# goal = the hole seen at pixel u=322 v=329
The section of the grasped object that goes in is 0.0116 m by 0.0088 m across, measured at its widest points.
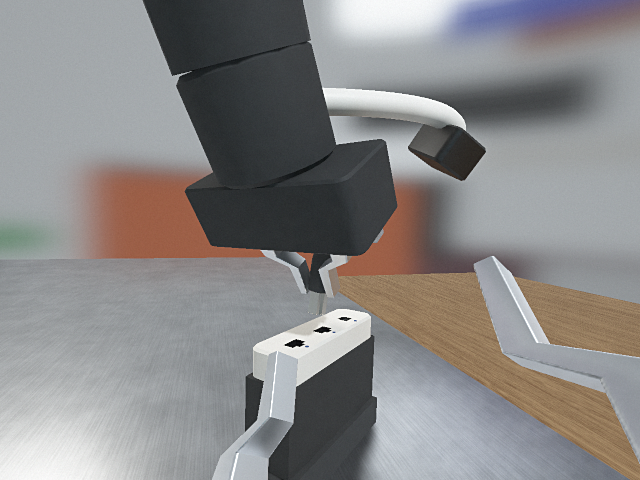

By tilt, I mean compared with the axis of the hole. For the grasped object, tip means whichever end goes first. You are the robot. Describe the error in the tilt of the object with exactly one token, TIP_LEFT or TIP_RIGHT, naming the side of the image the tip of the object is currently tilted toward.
TIP_LEFT
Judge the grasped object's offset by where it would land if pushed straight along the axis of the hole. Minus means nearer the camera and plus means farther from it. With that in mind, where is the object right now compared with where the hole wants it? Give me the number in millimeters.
+11.8 mm
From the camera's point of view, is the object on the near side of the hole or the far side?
The far side.
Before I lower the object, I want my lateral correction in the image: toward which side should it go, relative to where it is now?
The right.
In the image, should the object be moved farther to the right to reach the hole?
Yes
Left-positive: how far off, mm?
4.1 mm
